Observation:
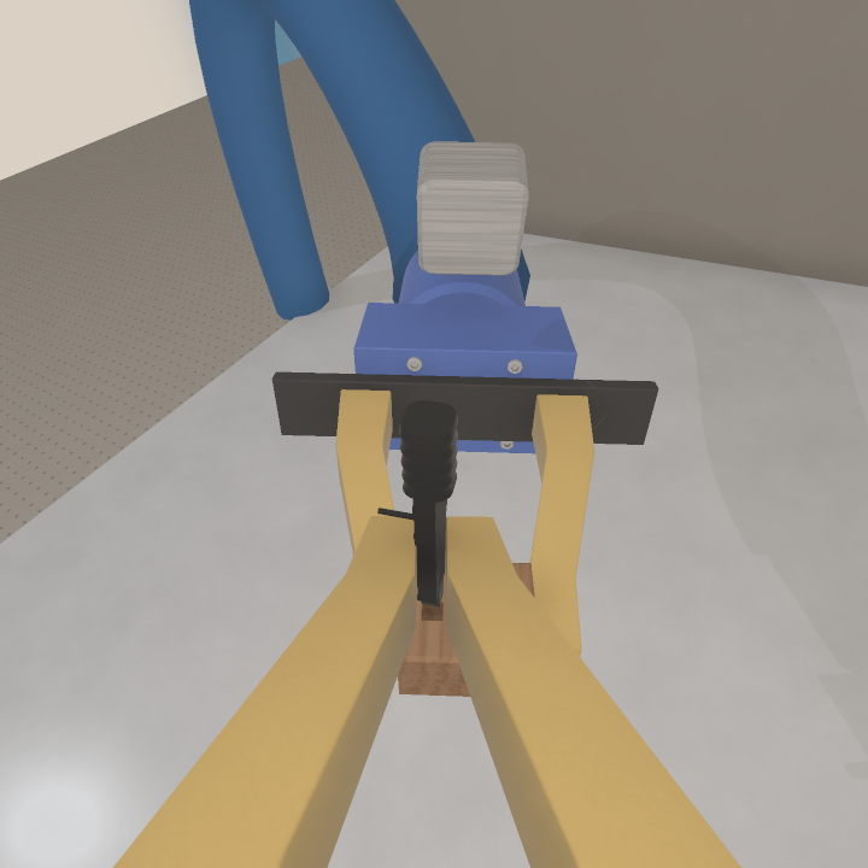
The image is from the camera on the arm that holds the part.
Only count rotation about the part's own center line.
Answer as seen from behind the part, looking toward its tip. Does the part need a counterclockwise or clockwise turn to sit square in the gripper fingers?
counterclockwise

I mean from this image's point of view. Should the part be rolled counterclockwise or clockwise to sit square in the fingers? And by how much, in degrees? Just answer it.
13 degrees counterclockwise
